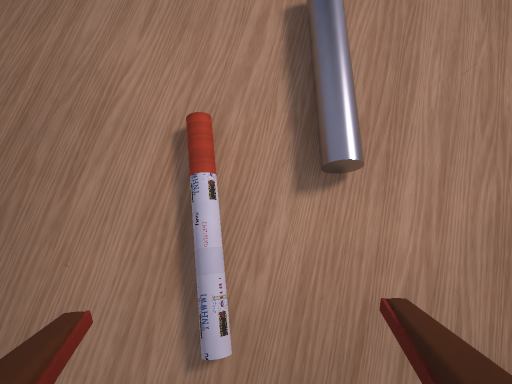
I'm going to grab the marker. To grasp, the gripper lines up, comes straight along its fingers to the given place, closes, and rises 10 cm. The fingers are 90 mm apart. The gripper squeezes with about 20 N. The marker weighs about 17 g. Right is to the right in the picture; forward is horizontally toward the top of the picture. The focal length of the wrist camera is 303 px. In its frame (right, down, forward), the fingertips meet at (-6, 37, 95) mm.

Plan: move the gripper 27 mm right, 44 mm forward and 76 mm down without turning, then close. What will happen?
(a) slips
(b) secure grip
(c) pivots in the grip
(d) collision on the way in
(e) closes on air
d

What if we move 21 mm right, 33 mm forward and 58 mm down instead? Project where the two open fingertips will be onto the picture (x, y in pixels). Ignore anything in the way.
(198, 234) and (368, 227)

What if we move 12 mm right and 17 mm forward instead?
(137, 259) and (411, 248)
